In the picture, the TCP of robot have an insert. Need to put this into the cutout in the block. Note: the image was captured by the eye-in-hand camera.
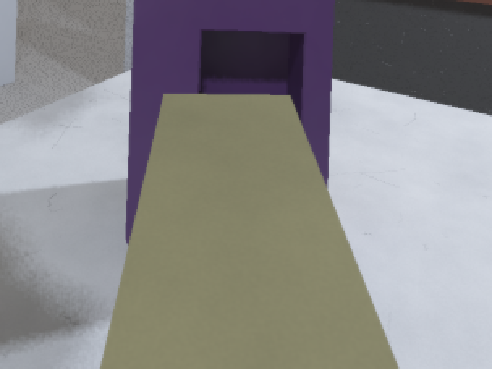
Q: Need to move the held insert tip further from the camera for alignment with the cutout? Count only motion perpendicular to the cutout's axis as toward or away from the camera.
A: No
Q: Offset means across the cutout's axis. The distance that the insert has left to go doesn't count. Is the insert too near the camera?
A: No
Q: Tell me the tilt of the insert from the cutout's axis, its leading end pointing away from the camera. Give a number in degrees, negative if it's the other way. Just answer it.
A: 1.2
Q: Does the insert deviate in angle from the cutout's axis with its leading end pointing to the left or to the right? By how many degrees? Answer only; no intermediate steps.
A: Right, 2.0 degrees
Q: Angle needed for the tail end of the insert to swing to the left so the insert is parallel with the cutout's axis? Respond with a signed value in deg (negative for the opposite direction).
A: -2.0
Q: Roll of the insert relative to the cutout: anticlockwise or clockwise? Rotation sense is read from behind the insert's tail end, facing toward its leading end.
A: Anticlockwise
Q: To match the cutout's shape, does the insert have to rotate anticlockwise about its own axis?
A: No
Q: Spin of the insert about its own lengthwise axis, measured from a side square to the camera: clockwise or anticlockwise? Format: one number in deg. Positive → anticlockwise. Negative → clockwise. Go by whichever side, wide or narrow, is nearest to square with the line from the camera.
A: -3.7
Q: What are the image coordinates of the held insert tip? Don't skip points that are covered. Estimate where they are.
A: (226, 155)
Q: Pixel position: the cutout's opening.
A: (251, 84)
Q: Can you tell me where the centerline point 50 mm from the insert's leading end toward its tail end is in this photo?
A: (233, 268)
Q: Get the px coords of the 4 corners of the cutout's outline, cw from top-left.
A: (201, 31), (304, 34), (300, 137), (197, 134)
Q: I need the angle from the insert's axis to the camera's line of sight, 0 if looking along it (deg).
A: 26.4 degrees
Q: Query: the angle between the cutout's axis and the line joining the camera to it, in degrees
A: 21.4 degrees
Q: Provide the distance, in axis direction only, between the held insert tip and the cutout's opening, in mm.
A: 44.4 mm
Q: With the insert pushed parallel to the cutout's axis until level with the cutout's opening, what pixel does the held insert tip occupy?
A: (218, 99)
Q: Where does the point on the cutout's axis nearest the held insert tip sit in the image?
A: (267, 136)
